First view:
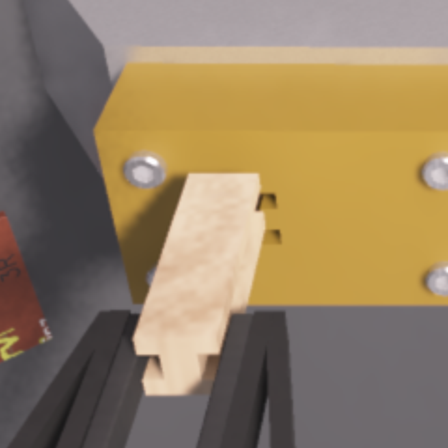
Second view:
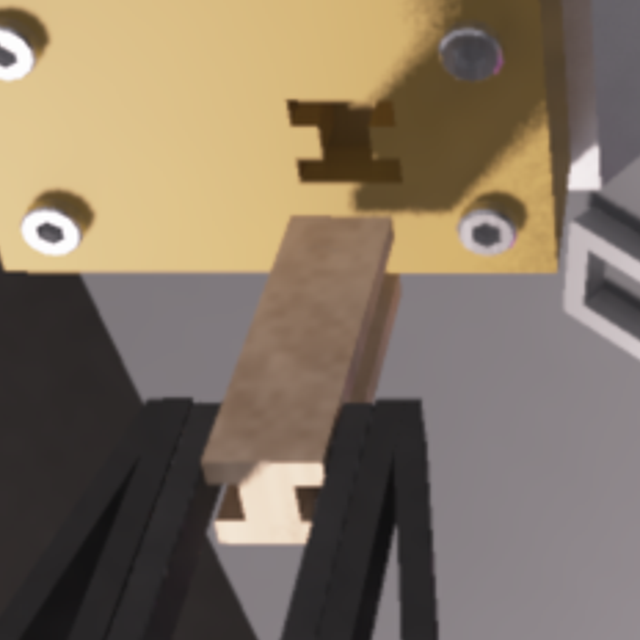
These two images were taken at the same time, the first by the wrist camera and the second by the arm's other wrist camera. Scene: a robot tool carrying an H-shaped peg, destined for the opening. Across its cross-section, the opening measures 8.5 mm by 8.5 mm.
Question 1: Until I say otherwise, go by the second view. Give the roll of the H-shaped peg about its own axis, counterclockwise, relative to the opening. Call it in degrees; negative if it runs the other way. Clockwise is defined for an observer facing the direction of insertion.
0

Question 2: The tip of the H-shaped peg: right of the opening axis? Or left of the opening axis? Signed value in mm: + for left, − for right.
-3

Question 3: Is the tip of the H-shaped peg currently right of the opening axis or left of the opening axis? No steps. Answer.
Right

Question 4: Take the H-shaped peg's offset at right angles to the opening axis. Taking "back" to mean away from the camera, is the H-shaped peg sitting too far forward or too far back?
too far back

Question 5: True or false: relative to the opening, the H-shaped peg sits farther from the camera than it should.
True

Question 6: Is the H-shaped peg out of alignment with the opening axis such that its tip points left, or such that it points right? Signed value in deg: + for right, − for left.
1
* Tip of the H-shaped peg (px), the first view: [227, 200]
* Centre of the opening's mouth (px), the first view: [244, 219]
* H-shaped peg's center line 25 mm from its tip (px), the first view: [181, 362]
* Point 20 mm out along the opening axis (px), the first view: [211, 339]
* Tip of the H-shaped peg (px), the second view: [347, 254]
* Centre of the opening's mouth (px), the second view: [345, 142]
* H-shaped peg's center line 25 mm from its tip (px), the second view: [271, 497]
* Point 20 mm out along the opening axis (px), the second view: [290, 313]
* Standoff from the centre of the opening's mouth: 5 mm
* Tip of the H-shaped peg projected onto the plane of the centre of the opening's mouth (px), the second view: [358, 214]
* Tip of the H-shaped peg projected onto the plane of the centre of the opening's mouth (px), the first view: [236, 173]

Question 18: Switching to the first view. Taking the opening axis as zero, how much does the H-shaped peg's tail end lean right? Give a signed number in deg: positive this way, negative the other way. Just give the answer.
1
